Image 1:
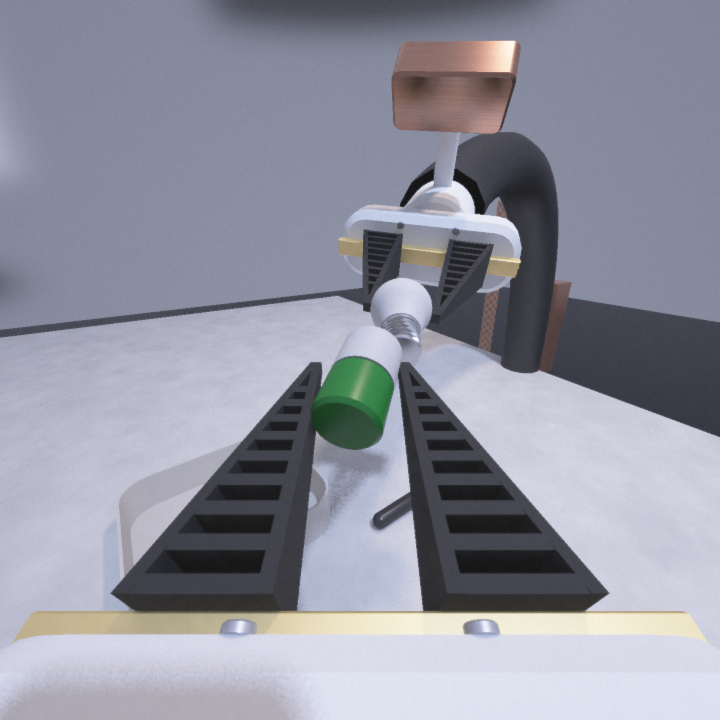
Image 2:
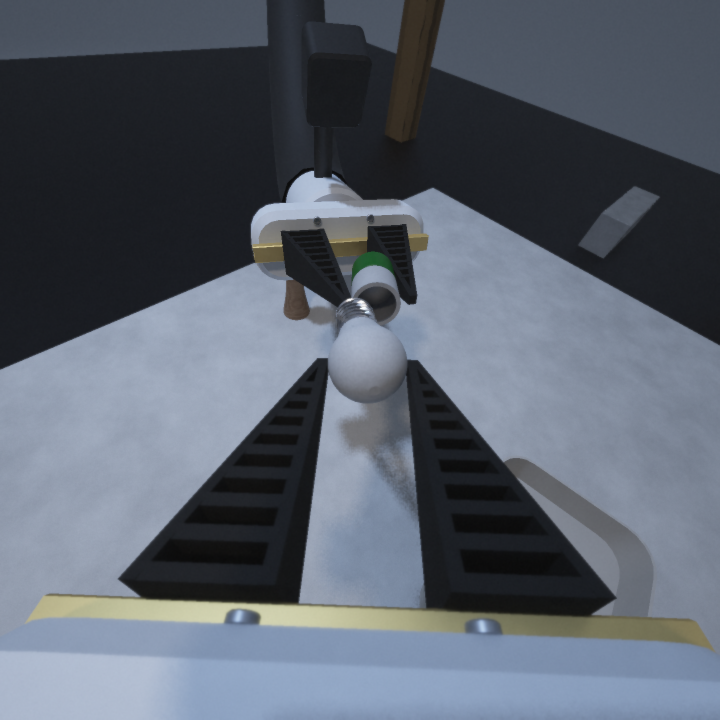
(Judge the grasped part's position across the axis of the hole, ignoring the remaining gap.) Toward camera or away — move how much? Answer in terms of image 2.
1.4 mm toward the camera.
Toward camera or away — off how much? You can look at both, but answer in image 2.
1.4 mm away from the camera.
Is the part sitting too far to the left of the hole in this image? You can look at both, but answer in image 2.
Yes
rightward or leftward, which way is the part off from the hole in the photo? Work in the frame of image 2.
leftward
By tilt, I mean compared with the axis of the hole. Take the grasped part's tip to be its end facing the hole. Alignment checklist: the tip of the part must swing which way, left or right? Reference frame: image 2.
right
